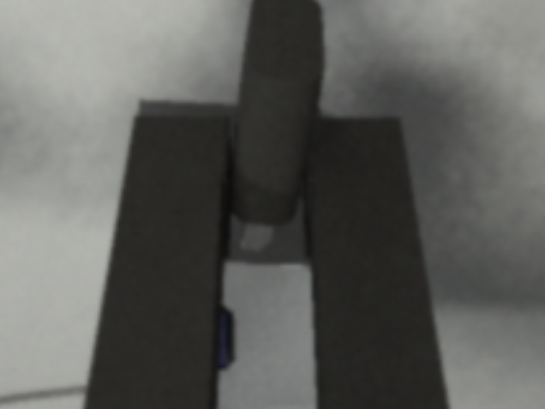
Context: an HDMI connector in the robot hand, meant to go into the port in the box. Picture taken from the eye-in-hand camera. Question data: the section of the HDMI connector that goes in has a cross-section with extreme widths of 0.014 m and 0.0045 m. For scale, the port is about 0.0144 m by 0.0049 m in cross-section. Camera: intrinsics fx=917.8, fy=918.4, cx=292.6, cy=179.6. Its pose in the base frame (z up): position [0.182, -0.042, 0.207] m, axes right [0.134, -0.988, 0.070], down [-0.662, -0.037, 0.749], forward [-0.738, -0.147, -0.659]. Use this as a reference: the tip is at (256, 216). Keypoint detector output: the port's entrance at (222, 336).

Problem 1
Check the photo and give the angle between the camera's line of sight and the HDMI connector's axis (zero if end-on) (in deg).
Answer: 40°
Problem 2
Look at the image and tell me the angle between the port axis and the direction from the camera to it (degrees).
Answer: 32°
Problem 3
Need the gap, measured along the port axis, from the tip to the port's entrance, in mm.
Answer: 32 mm
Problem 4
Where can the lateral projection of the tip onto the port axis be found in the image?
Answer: (237, 227)
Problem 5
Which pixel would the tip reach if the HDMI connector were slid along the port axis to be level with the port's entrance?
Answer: (238, 326)
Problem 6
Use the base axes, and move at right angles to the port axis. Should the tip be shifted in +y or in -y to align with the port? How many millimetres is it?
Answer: +y, 3 mm
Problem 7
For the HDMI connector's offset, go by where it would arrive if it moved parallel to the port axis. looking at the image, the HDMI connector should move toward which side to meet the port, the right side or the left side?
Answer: the left side
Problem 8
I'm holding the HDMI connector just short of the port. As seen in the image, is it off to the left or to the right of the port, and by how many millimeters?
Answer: To the right, 3 mm
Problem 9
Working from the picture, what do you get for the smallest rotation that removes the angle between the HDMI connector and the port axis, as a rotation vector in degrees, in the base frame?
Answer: [0, 0, 0]
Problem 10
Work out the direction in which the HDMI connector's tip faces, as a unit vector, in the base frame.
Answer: [-1.00, 0.00, 0.00]
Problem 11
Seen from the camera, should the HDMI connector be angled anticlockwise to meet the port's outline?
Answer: Yes
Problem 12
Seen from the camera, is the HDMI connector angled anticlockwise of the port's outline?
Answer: No
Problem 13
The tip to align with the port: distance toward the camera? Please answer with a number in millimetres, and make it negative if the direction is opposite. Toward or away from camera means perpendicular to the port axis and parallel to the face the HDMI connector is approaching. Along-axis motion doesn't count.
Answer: +3
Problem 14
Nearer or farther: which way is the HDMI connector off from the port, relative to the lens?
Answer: Farther
